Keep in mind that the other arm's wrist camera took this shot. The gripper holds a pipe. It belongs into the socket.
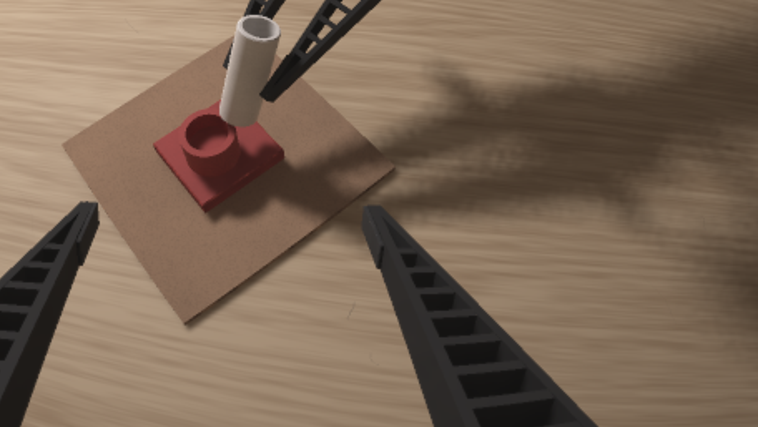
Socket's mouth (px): (206, 132)
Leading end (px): (238, 112)
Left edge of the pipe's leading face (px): (219, 112)
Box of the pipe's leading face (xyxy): [219, 98, 258, 126]
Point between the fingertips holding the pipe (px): (247, 84)
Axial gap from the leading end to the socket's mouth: 3.6 mm
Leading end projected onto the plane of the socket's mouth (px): (239, 116)
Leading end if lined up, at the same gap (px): (205, 128)
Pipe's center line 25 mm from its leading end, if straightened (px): (232, 81)
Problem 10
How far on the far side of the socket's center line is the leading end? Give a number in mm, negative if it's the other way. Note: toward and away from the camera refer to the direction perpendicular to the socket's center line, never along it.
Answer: 4.6
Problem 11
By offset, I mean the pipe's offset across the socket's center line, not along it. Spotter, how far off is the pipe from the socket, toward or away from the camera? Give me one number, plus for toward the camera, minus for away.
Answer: -4.6 mm
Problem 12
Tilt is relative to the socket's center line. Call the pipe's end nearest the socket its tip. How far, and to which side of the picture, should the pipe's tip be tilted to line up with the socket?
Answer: 18.5° to the right
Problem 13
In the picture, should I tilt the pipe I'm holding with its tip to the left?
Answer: No
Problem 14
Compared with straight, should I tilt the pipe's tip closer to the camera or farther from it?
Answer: Farther from the camera.
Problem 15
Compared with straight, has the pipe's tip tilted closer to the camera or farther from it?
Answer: Closer to the camera.
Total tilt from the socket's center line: 19.9 degrees
